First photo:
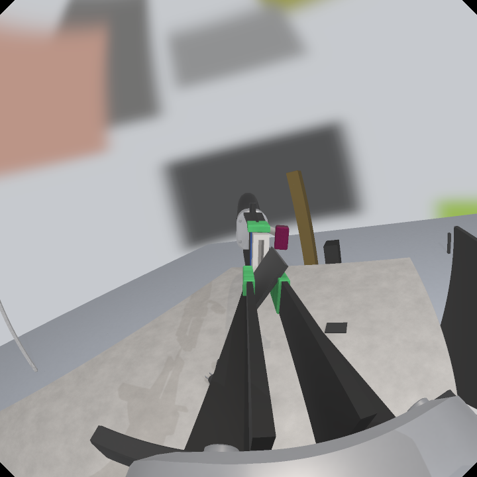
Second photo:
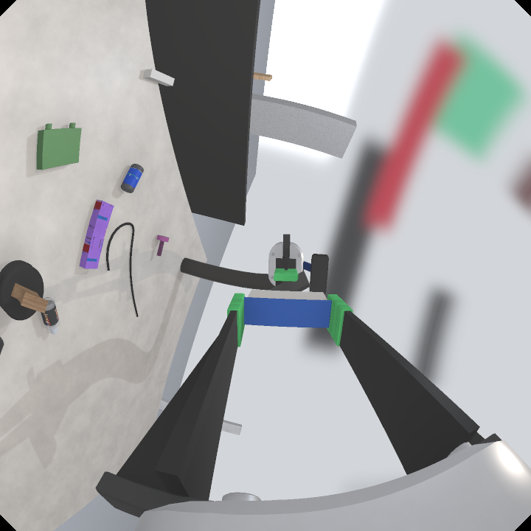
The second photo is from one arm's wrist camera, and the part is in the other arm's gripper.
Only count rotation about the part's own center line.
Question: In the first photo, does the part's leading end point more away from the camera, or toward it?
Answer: away
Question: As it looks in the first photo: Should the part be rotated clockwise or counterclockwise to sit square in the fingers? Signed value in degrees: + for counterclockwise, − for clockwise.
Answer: 32
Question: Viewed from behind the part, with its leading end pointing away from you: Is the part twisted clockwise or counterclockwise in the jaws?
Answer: clockwise
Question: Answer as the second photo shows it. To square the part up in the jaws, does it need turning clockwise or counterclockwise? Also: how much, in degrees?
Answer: clockwise, 32°
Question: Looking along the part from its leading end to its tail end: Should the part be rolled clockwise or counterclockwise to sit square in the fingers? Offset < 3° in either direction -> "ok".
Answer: clockwise
